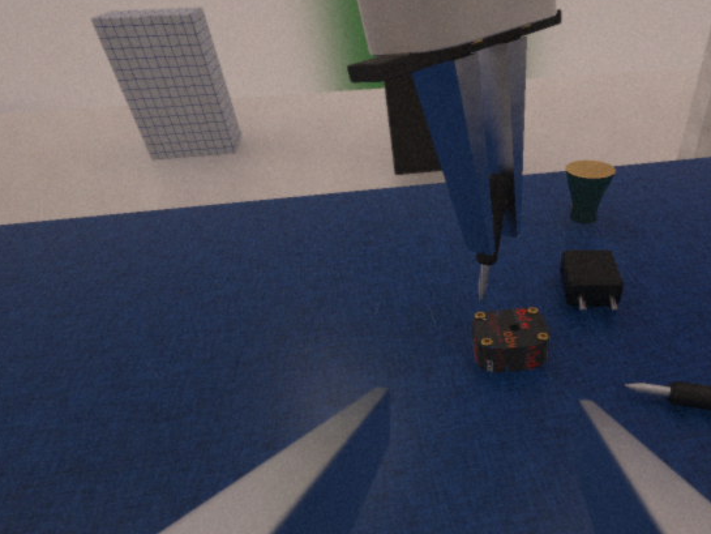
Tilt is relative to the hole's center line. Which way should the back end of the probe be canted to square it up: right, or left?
It should be canted left.
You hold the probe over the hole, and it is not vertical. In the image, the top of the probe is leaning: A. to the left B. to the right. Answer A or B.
B
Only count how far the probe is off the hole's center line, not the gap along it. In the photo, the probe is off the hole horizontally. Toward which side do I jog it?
The right side
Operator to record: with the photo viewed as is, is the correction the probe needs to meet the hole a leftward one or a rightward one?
Rightward
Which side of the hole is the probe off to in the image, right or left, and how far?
Left, 20 mm
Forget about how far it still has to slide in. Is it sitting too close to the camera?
No
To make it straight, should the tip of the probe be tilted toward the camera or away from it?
The tip should be tilted 16° away from the camera.
